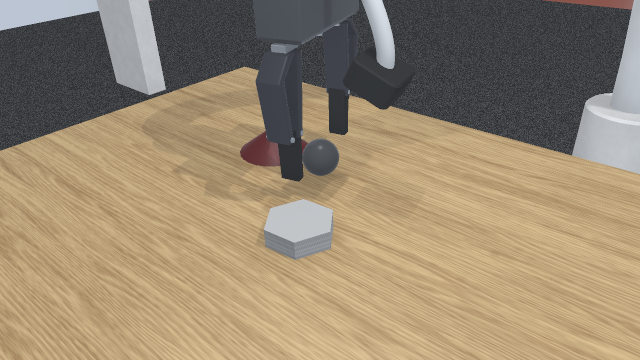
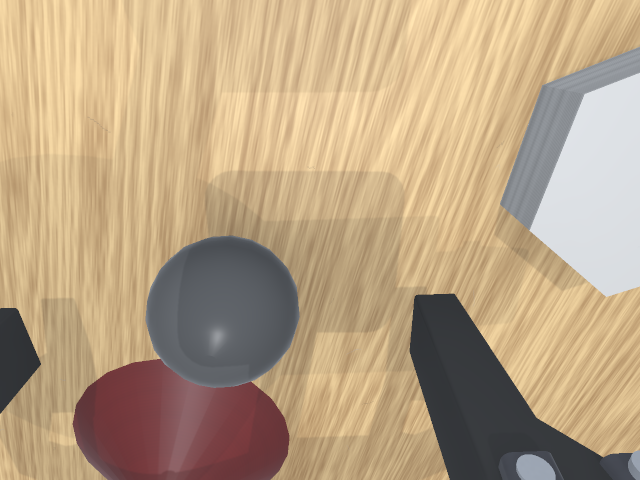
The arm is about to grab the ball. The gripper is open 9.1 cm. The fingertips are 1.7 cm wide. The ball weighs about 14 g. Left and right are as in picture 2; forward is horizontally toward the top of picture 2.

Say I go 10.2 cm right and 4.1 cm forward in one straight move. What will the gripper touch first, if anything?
The ball
